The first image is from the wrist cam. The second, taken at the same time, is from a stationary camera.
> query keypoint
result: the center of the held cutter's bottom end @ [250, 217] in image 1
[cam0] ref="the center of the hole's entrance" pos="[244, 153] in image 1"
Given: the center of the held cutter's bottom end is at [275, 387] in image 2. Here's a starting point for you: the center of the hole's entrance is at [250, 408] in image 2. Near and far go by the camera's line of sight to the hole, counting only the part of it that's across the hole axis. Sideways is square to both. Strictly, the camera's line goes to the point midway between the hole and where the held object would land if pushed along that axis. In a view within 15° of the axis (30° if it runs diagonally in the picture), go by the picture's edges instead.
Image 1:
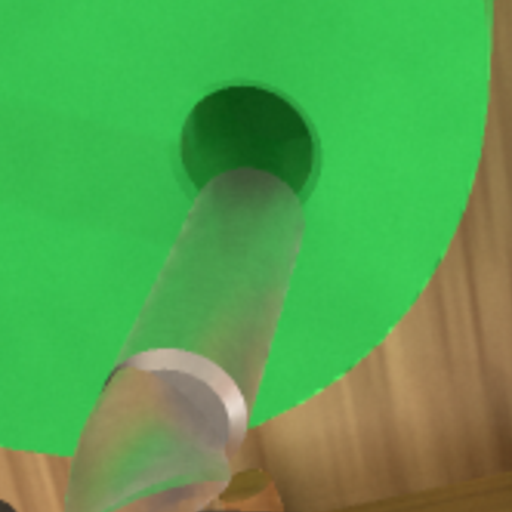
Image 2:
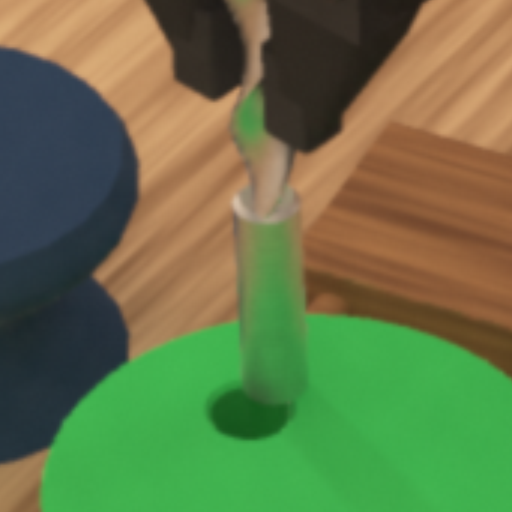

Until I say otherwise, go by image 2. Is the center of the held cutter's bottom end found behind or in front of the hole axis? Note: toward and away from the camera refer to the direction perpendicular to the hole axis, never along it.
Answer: Behind

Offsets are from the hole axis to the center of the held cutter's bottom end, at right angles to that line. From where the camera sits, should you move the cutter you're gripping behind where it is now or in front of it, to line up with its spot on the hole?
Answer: In front

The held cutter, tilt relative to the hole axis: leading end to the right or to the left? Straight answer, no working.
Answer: Right
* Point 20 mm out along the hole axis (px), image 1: [200, 244]
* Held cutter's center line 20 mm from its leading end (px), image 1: [213, 312]
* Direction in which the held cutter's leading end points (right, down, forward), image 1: [0.04, -0.41, 0.91]
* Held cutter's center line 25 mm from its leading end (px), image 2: [269, 260]
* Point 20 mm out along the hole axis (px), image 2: [248, 308]
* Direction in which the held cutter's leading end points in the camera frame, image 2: [0.06, 0.78, 0.63]
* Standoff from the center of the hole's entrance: 0.3 mm
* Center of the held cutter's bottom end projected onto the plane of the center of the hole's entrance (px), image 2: [275, 388]
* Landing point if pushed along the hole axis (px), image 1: [250, 216]
